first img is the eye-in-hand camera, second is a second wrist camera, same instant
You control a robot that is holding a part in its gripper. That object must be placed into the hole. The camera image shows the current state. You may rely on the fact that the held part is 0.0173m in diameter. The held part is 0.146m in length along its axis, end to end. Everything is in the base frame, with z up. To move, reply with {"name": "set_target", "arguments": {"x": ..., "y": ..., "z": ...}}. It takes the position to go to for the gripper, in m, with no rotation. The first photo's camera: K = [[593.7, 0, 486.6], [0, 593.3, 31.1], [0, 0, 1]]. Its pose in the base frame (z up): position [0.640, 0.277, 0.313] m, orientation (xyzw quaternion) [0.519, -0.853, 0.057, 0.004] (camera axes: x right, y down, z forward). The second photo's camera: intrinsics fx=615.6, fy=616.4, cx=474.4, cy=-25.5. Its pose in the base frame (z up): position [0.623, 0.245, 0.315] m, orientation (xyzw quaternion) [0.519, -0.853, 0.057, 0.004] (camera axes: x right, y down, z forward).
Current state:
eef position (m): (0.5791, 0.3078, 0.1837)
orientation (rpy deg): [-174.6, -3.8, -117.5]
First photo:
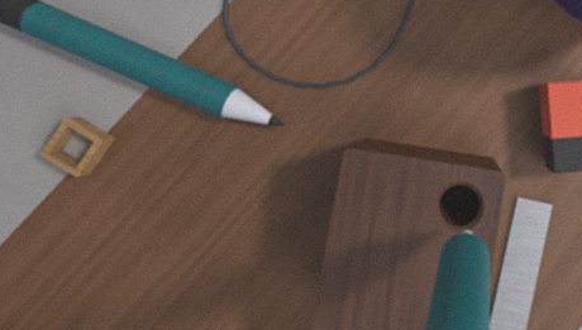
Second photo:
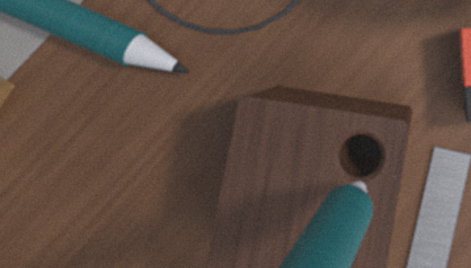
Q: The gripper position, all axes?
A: (0.5791, 0.3078, 0.1837)

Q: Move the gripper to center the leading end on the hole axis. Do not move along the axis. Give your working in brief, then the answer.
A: Now at (0.5791, 0.3078, 0.1837)
Move by (0.0073, -0.0005, 0.0000)
x: 0.5791 + 0.0073 = 0.5864
y: 0.3078 - 0.0005 = 0.3073
z: 0.1837 + 0.0000 = 0.1837
Final answer: {"name": "set_target", "arguments": {"x": 0.5864, "y": 0.3073, "z": 0.1837}}

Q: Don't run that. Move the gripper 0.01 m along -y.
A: {"name": "set_target", "arguments": {"x": 0.5791, "y": 0.2978, "z": 0.1837}}

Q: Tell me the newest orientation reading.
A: [-174.6, -3.8, -117.5]
